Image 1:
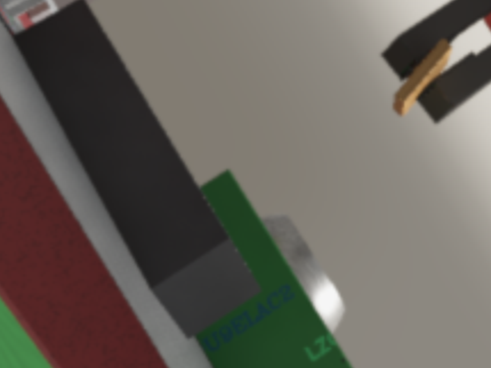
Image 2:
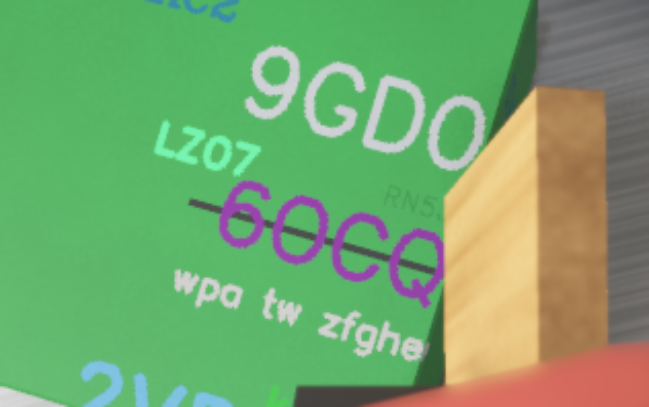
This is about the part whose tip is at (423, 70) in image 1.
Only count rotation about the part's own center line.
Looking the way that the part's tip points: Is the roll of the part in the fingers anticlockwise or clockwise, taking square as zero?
Clockwise
